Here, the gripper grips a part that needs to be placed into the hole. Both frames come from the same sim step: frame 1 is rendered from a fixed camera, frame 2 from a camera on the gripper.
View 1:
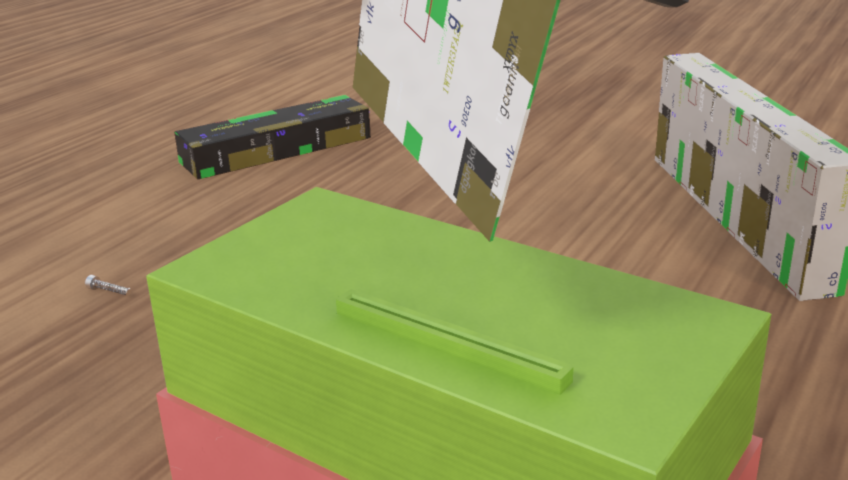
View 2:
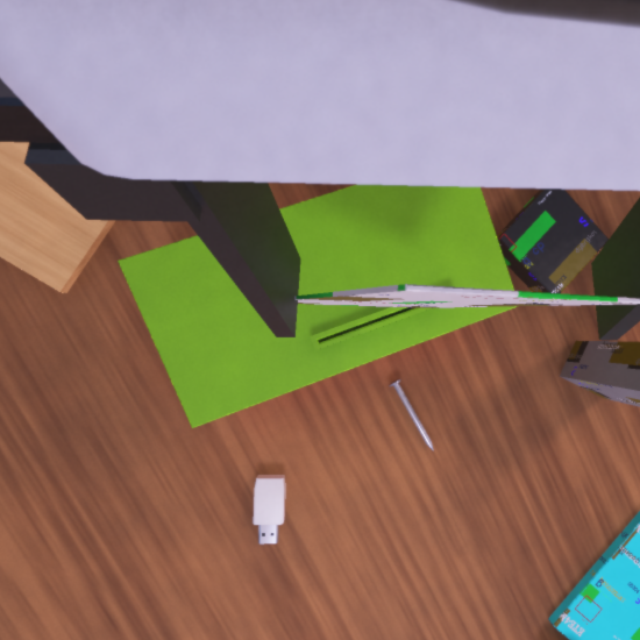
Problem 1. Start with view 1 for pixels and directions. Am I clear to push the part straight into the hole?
No. Tilt the part's back end 9.7° to the left and 18.8° away from the viewer, pivoting on its tip. Turn it 20.4° anticlockwise, as seen from its back end. Shift the part 5.3 mm to the right and 12.6 mm toward the viewer. Then slide it straight in.
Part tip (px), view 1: (417, 159)
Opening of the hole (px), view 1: (447, 330)
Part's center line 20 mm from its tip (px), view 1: (431, 83)
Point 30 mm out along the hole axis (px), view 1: (444, 205)
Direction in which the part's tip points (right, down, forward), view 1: [-0.15, 0.69, 0.70]
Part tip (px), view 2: (351, 304)
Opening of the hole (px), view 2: (385, 317)
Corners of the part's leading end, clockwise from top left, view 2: (267, 299), (422, 305), (422, 307), (267, 302)
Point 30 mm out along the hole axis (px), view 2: (392, 313)
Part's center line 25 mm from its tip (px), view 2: (387, 302)
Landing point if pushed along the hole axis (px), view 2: (350, 310)
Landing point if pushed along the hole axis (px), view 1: (422, 301)

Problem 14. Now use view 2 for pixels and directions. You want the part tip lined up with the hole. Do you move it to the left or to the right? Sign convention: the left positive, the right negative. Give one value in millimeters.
-13.4

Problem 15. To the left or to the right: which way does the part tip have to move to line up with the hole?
Right
